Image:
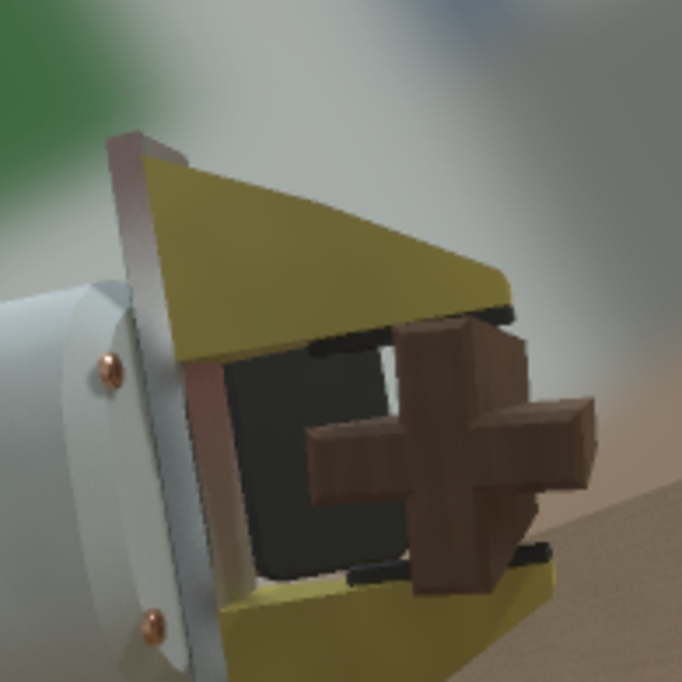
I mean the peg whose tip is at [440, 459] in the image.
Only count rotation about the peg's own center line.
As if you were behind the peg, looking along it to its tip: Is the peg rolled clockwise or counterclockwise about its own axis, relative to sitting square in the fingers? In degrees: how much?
5 degrees counterclockwise

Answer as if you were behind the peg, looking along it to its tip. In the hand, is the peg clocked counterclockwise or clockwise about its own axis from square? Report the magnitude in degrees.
5 degrees counterclockwise
